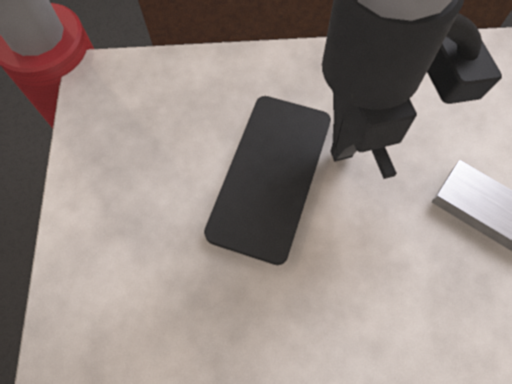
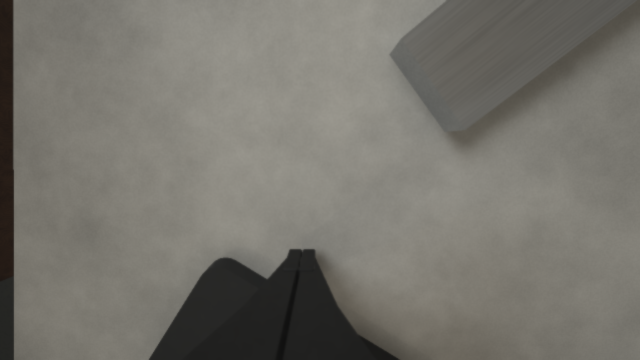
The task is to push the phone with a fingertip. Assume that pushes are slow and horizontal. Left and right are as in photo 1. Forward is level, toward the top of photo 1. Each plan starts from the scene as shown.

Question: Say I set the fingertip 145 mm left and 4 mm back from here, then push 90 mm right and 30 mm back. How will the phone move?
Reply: It slides, and turns counterclockwise by about 30° (seen from above).

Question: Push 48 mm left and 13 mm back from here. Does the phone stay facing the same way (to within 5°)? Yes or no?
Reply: No

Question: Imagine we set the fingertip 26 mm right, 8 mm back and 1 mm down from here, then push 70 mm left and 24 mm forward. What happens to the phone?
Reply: It slides, and turns counterclockwise by about 20° (seen from above).

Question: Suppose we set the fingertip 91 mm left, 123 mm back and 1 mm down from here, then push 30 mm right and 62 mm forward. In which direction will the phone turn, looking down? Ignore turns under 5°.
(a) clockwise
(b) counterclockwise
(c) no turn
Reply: b

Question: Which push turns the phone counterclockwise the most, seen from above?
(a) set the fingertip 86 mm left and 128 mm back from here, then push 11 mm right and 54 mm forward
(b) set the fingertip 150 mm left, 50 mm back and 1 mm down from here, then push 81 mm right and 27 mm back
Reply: (b)

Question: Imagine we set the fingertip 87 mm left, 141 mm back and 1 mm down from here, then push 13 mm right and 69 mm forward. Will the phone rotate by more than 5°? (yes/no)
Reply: no

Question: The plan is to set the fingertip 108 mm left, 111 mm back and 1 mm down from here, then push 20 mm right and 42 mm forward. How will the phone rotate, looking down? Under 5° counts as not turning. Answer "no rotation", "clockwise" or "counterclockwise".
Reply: no rotation

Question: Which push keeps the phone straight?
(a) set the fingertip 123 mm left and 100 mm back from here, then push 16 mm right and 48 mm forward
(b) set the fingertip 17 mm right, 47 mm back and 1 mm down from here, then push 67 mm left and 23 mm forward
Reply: (b)

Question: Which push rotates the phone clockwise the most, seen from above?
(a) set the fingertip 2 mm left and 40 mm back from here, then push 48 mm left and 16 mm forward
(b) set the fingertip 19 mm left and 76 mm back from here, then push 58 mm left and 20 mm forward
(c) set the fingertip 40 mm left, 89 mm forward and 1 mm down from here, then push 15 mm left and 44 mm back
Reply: (b)
